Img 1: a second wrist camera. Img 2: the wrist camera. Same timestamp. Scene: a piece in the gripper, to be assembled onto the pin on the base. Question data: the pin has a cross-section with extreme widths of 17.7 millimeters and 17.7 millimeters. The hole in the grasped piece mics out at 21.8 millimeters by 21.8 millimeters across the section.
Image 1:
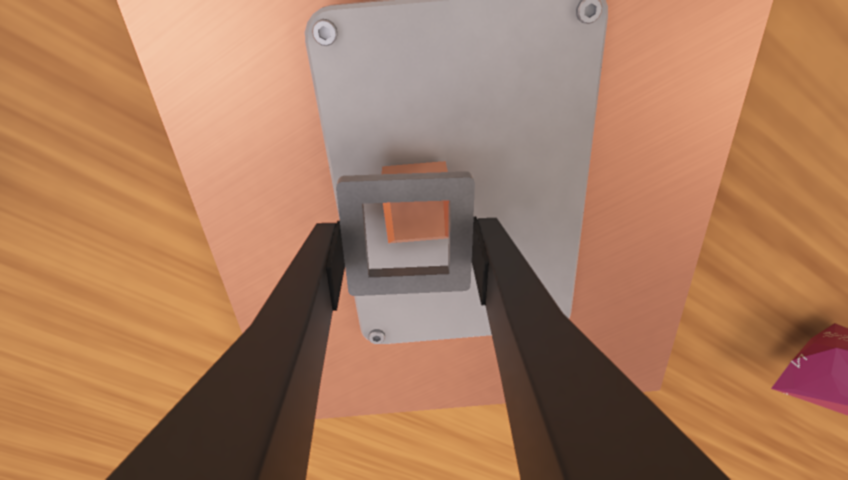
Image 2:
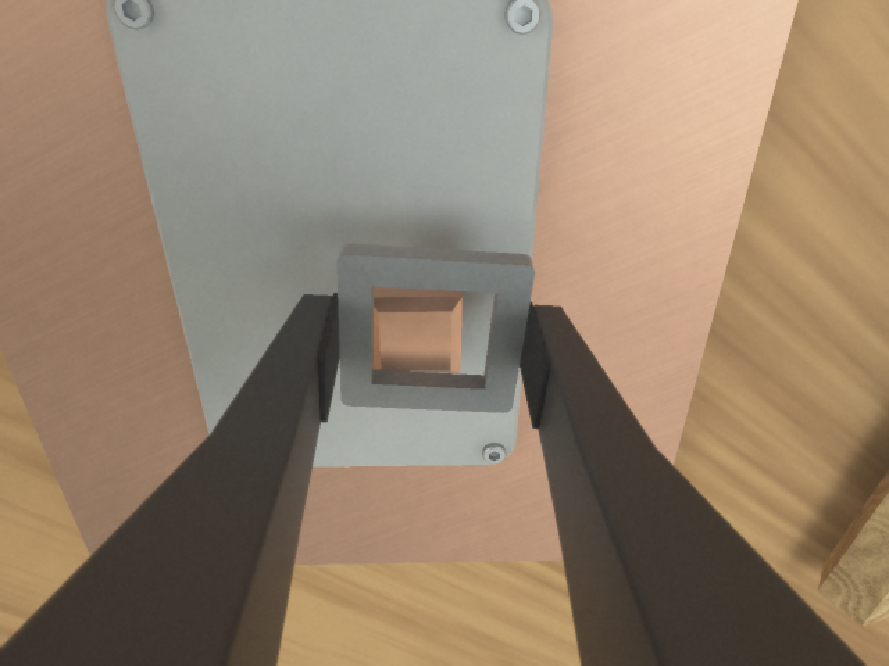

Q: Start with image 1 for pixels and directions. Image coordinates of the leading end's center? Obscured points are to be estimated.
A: (407, 232)
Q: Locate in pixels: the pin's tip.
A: (417, 216)
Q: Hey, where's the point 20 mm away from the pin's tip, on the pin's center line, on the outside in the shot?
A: (420, 258)
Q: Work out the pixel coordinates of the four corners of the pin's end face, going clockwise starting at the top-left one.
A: (388, 194), (442, 190), (445, 236), (394, 240)
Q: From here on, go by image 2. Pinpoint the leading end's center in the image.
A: (431, 327)
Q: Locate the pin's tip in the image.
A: (415, 342)
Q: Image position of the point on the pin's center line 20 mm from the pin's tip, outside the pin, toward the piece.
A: (413, 409)
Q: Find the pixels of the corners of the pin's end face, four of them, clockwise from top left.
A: (378, 312), (451, 311), (450, 370), (381, 371)
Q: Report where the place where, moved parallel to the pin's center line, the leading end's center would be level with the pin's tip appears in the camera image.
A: (431, 324)
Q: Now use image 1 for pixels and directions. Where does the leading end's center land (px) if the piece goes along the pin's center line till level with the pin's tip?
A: (407, 230)
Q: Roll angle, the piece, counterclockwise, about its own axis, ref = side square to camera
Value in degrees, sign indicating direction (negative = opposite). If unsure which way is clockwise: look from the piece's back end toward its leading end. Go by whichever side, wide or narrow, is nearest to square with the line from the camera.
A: -1
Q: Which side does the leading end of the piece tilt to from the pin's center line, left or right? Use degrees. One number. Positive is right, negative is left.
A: -1
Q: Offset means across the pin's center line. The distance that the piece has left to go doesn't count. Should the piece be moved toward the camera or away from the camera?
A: toward the camera
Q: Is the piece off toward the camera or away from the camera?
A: away from the camera
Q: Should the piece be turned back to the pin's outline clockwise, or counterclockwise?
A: counterclockwise
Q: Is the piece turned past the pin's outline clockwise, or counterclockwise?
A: clockwise
